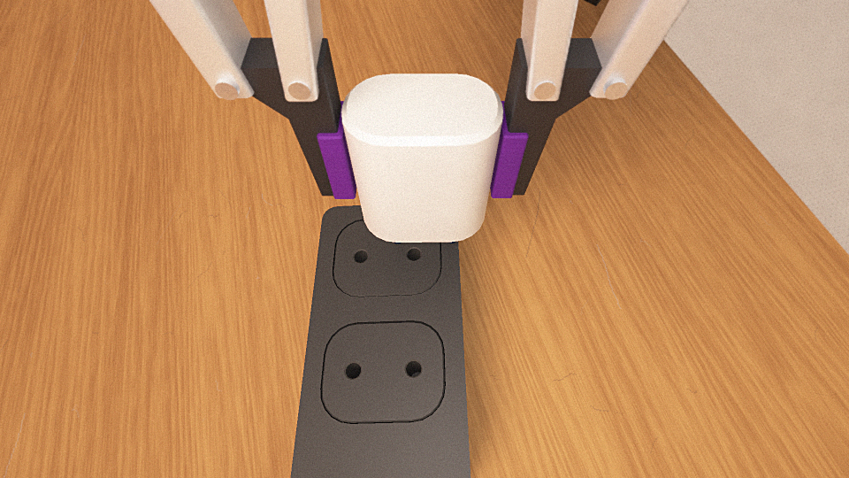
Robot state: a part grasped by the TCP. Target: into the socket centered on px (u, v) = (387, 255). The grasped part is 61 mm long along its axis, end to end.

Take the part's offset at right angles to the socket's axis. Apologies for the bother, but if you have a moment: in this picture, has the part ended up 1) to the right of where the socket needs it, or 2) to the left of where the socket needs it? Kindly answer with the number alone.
1
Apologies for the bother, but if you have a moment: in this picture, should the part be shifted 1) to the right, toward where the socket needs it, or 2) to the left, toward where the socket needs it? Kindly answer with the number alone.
2
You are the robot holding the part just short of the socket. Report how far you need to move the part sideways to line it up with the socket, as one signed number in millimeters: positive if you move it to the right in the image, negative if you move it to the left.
-14.2 mm
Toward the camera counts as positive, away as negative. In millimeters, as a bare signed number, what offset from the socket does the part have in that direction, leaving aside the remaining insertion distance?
-1.7
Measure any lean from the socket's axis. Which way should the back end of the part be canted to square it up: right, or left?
It should be canted left.
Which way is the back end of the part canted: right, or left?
It's canted right.
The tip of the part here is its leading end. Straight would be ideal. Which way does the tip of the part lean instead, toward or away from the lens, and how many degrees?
Toward the lens, 3°
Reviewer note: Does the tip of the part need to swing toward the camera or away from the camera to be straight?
The tip needs to swing 3° away from the camera.
